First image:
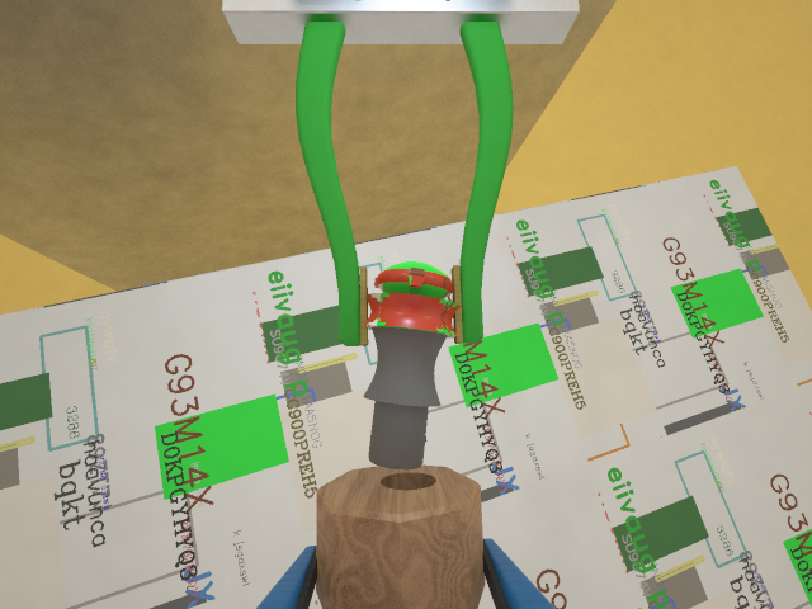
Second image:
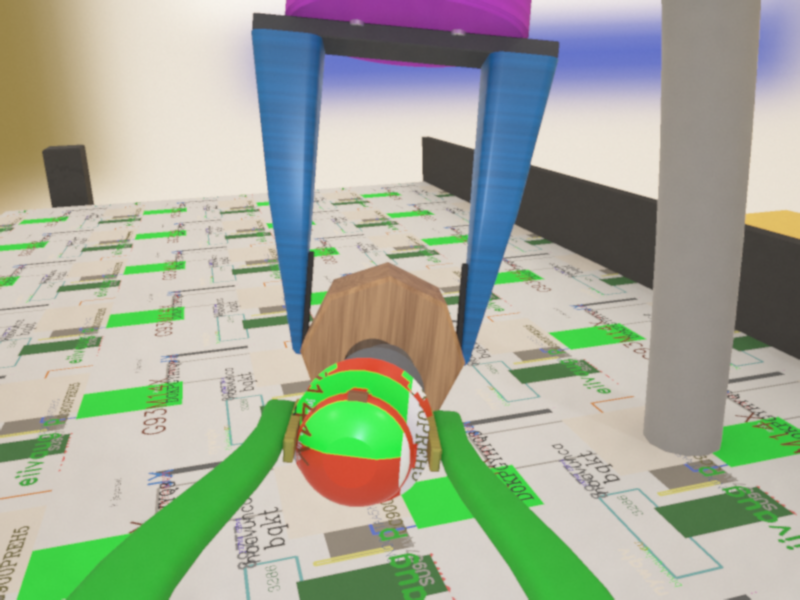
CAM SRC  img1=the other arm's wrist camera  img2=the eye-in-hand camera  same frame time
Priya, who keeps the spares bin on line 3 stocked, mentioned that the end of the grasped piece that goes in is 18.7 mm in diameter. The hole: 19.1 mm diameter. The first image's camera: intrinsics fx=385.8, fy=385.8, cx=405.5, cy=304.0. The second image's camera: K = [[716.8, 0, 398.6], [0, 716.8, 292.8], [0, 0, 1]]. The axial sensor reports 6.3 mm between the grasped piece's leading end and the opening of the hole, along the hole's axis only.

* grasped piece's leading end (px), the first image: (395, 462)
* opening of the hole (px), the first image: (408, 480)
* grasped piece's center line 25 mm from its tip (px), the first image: (403, 387)
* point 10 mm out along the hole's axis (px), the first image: (407, 449)
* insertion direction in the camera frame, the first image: [0.03, 0.99, -0.14]
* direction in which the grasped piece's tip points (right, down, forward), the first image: [-0.11, 0.98, -0.15]
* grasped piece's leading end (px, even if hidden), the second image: (386, 371)
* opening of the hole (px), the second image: (372, 366)
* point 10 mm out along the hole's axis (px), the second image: (372, 376)
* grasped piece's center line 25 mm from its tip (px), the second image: (375, 397)
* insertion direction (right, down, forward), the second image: [-0.04, -0.19, 0.98]
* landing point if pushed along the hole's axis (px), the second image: (385, 365)
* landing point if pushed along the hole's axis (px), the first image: (395, 481)
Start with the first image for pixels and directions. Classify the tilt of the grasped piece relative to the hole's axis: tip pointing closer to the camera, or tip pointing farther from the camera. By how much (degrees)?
1° closer
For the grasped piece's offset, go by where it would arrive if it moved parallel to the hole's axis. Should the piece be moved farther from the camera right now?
Yes
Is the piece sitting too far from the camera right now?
No
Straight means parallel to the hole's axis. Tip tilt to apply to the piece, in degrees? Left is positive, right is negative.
-8°
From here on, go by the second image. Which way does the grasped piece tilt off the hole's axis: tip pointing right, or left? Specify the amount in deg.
8° right
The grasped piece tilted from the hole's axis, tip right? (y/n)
yes
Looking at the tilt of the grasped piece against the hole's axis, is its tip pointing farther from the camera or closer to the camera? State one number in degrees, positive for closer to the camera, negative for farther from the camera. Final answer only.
0
